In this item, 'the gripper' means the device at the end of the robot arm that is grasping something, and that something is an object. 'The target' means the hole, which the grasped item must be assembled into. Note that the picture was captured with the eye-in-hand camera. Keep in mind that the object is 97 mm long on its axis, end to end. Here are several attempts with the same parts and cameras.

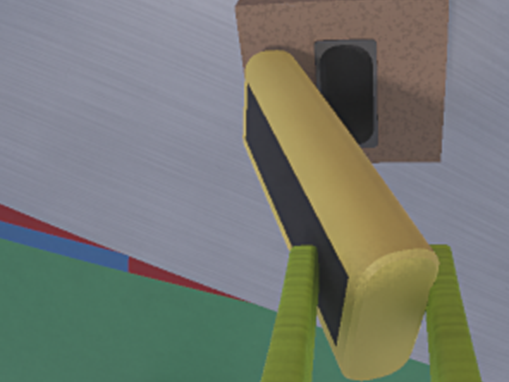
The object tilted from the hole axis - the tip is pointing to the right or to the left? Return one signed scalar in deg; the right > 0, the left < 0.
-21
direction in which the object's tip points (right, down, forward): [-0.32, -0.63, 0.71]
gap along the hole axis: 6.7 mm

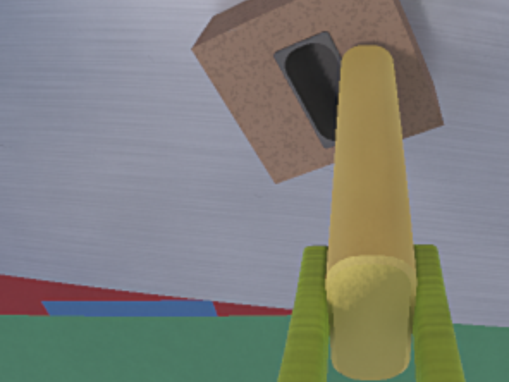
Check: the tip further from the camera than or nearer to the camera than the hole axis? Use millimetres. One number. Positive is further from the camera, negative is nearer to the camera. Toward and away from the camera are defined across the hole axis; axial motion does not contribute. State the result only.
-1.2
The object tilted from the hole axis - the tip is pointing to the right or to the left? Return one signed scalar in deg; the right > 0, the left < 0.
0
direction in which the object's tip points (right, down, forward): [0.05, -0.67, 0.74]
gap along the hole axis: 2.6 mm

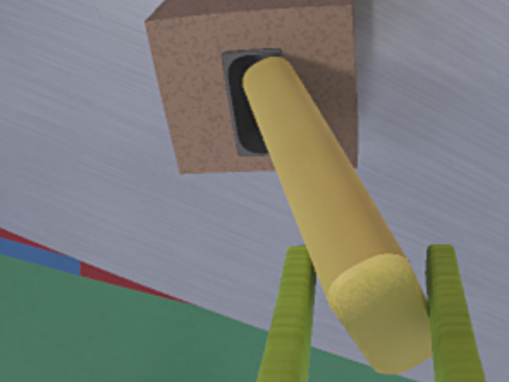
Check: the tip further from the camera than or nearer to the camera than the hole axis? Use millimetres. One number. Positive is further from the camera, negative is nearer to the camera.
-4.7
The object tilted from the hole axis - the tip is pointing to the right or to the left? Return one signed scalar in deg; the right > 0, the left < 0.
-17
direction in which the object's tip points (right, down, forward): [-0.27, -0.62, 0.73]
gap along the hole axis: 3.6 mm

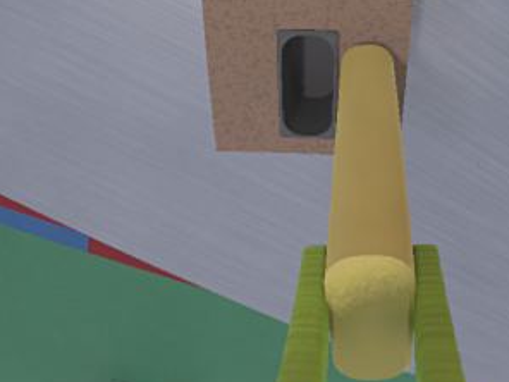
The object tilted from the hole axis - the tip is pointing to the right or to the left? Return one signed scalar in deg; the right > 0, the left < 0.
0
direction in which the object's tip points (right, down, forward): [0.05, -0.67, 0.74]
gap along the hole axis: 3.1 mm

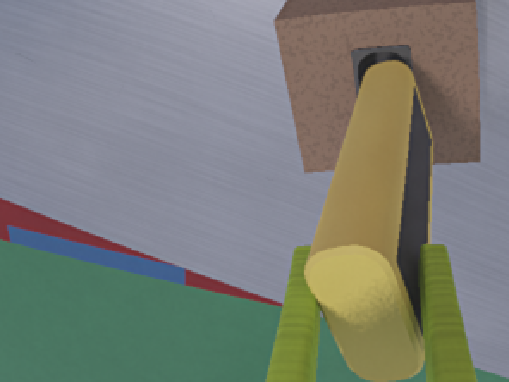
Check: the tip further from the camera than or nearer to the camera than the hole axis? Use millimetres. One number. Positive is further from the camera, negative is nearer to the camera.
-0.8
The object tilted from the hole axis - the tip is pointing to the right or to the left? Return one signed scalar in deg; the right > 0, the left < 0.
3
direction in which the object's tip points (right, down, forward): [0.17, -0.61, 0.78]
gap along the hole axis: 8.4 mm

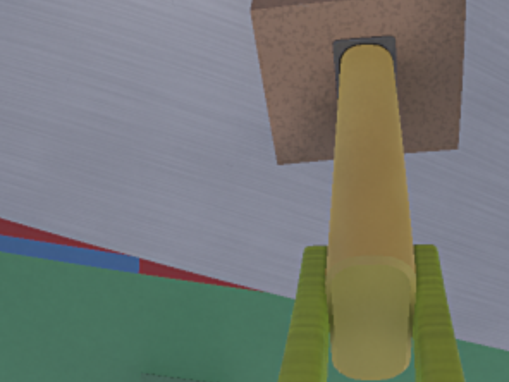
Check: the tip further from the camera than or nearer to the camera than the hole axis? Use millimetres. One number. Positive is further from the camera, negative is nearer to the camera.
-0.3
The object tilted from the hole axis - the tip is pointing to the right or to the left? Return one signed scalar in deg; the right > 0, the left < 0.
4
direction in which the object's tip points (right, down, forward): [0.05, -0.67, 0.74]
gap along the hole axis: 1.8 mm

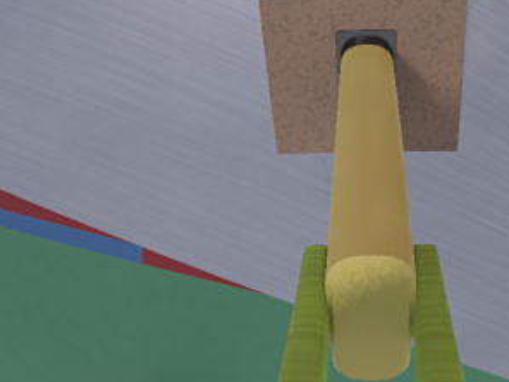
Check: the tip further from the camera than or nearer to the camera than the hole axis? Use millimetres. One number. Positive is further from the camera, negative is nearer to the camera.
0.0
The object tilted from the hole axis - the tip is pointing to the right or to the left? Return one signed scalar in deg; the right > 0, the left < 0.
0
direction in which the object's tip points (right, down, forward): [0.05, -0.67, 0.74]
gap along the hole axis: 6.8 mm

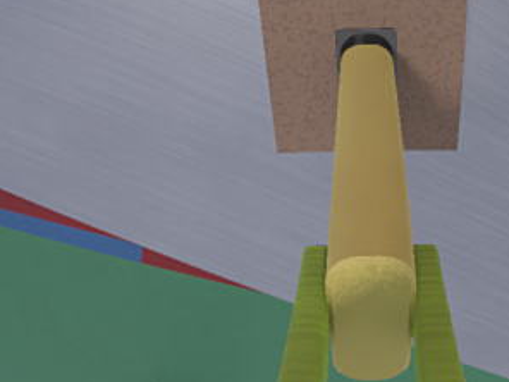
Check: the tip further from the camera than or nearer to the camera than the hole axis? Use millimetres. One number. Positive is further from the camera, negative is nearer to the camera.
0.3
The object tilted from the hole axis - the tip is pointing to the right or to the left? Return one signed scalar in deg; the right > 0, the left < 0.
0
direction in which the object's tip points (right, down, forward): [0.05, -0.67, 0.74]
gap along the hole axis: 6.8 mm
